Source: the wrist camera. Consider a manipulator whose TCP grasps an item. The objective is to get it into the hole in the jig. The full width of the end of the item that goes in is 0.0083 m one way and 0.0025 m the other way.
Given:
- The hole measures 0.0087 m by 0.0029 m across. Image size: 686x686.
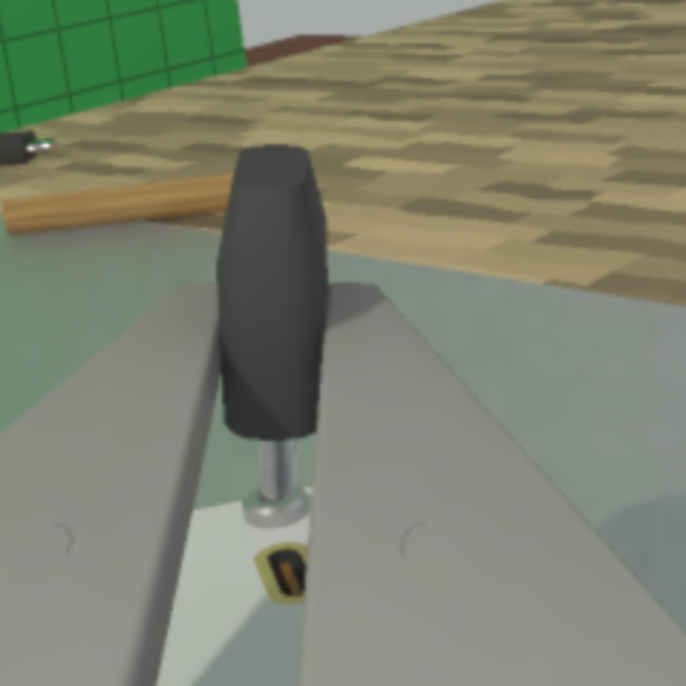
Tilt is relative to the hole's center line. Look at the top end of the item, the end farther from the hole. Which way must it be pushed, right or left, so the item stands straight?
Left

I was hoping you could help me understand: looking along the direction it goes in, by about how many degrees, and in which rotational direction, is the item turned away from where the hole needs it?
15° clockwise

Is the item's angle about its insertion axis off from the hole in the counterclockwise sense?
No.

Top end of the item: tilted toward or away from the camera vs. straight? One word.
toward

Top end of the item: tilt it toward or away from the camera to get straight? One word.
away

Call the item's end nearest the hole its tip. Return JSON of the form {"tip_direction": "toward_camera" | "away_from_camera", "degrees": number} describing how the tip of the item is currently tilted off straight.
{"tip_direction": "away_from_camera", "degrees": 6}
